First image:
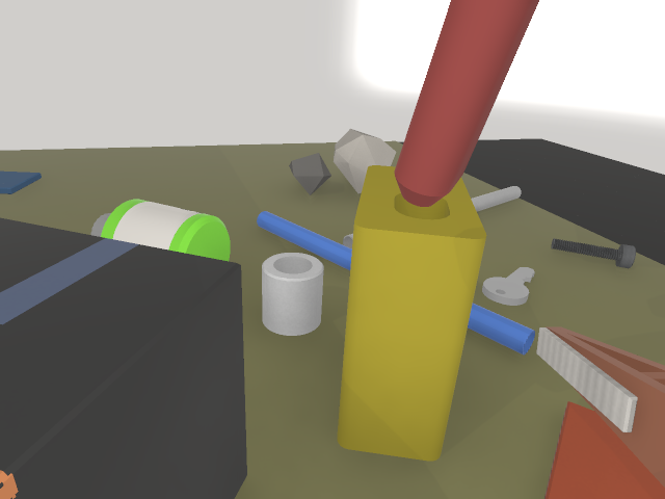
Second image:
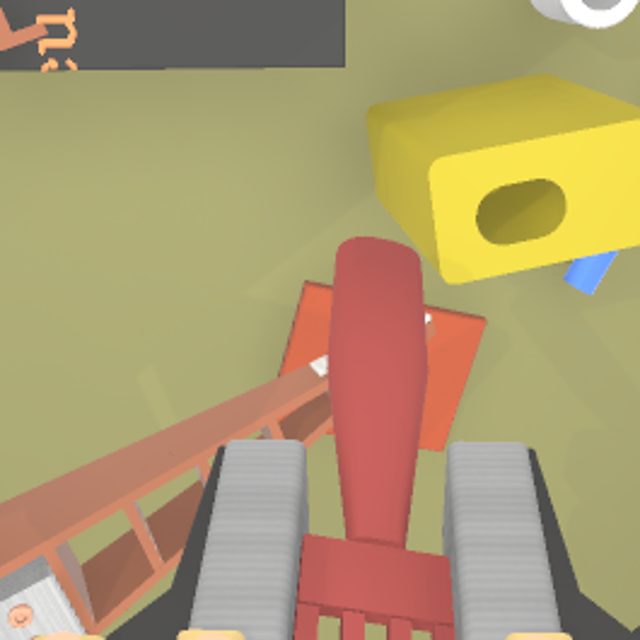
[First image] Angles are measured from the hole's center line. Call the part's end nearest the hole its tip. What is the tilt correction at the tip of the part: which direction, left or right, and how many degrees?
Right, 11°
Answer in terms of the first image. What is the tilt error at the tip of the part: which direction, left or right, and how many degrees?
Left, 11°
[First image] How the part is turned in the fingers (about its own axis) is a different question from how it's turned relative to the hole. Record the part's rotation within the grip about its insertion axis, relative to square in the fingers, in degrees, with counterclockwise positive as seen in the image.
-12°
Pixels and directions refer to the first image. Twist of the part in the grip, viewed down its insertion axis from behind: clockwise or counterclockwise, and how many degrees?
Clockwise 12°
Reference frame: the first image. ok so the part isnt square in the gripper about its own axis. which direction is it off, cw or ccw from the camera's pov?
cw
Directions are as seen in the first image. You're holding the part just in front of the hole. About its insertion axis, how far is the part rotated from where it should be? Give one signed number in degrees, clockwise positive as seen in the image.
+20°
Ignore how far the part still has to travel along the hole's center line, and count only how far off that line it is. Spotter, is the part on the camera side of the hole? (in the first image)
Yes
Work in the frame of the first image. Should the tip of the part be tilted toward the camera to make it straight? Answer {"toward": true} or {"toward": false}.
{"toward": true}
